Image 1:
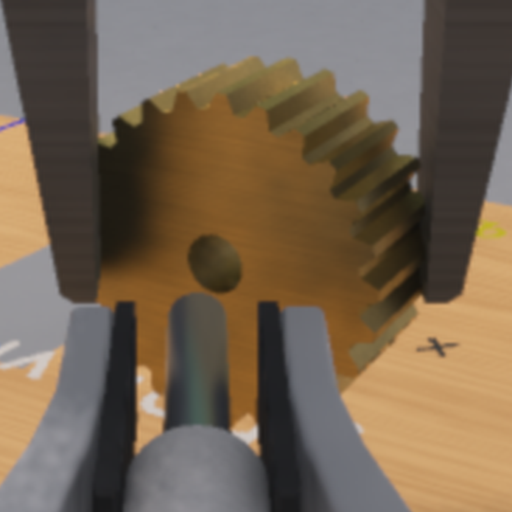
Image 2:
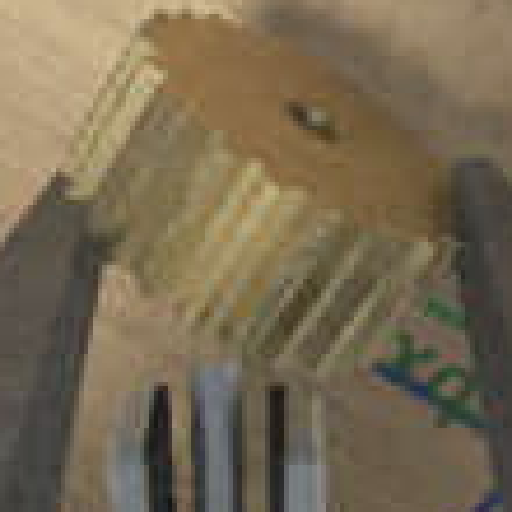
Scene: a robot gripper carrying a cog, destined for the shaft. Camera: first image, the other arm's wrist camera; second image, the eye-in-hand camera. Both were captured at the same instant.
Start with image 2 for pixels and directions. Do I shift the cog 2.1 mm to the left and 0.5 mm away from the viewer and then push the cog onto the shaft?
No. Tilt the cog's tail end 30° to the left, pivoting on its leading end. Then make that move, and slide it straight on.
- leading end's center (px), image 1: (214, 264)
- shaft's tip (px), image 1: (197, 319)
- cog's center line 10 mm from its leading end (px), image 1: (254, 236)
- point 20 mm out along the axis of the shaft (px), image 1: (197, 248)
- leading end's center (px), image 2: (230, 247)
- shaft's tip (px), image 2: (214, 350)
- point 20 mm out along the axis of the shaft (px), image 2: (210, 200)
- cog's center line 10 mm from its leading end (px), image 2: (274, 178)
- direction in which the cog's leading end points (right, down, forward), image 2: [-0.50, 0.78, 0.38]
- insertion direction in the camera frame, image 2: [0.00, 0.90, 0.44]
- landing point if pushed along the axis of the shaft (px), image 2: (232, 352)
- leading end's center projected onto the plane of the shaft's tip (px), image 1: (216, 316)
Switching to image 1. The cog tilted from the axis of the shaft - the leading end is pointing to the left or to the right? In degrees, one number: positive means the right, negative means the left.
-30
